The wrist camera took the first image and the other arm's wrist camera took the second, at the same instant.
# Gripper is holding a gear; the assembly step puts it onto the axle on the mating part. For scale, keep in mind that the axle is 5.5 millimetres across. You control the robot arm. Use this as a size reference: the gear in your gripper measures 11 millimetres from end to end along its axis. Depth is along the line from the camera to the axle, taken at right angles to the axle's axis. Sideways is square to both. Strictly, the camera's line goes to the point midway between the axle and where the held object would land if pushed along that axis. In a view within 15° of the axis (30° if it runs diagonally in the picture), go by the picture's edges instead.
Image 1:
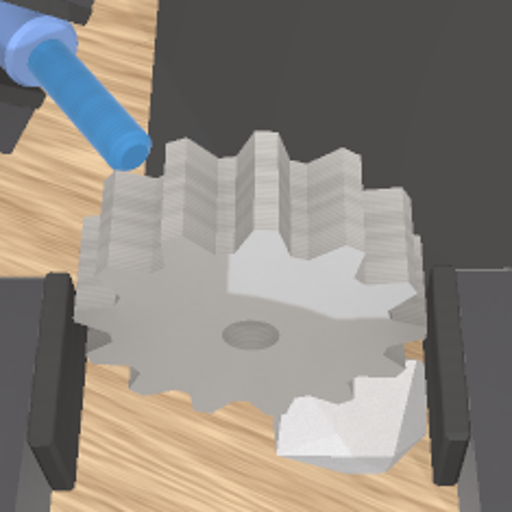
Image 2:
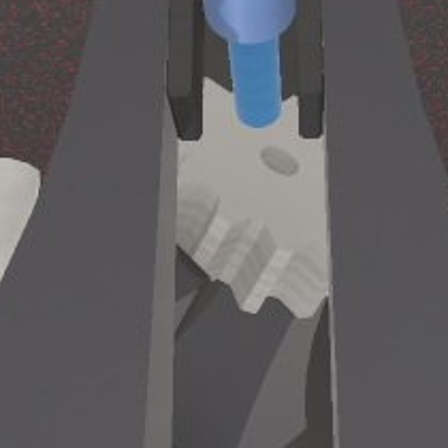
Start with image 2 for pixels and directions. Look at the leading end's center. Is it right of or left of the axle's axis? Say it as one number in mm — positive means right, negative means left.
2.2
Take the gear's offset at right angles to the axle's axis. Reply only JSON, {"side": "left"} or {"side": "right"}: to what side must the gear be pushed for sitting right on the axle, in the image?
{"side": "left"}
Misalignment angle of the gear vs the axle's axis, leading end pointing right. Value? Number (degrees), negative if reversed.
28
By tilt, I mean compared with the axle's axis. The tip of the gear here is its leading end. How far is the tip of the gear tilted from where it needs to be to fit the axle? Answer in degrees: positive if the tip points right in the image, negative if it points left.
+28°
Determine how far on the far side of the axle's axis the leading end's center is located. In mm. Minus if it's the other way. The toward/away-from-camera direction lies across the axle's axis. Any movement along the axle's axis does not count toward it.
2.9
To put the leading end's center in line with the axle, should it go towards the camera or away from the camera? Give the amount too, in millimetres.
towards, 2.9 mm
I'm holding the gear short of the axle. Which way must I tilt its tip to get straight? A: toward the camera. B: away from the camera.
A
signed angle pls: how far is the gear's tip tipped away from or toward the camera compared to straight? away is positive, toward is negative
+23°
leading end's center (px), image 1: x=251, y=244
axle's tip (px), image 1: x=134, y=157
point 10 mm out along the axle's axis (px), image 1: x=183, y=212
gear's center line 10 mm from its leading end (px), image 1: x=251, y=326
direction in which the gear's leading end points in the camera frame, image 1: [0.00, -0.88, 0.48]
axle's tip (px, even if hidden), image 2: x=258, y=112
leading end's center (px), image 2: x=279, y=160
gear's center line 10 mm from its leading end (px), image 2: x=249, y=213
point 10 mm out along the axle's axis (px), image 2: x=262, y=153
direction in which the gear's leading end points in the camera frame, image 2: [0.41, -0.79, -0.46]
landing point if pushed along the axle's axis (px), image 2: x=275, y=90
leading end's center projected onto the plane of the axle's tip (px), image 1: x=163, y=147
